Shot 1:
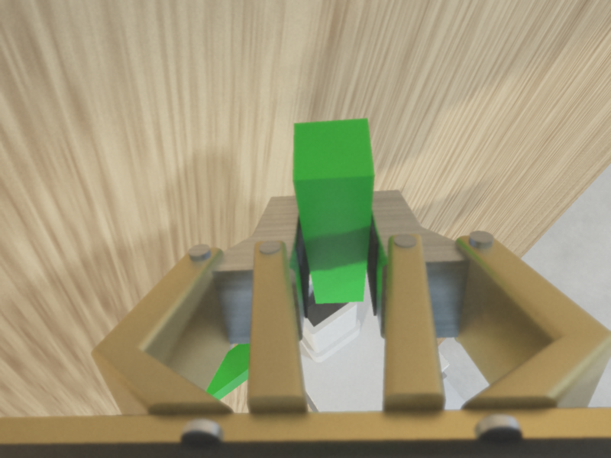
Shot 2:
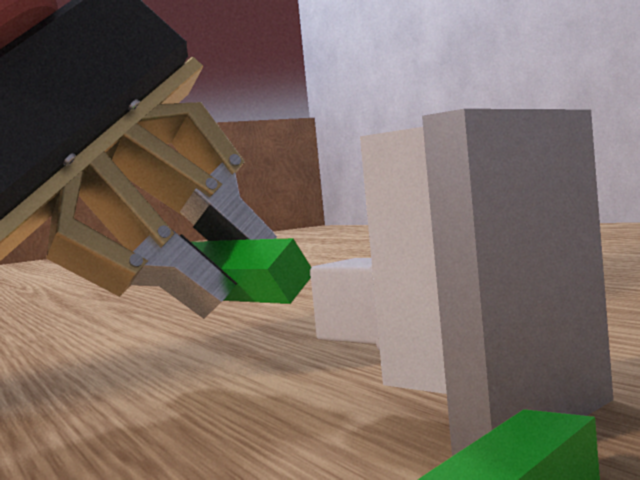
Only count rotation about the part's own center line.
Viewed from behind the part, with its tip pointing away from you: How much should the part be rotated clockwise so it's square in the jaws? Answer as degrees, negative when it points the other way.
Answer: 0.0
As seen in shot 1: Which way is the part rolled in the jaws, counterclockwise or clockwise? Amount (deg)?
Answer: 0.0°
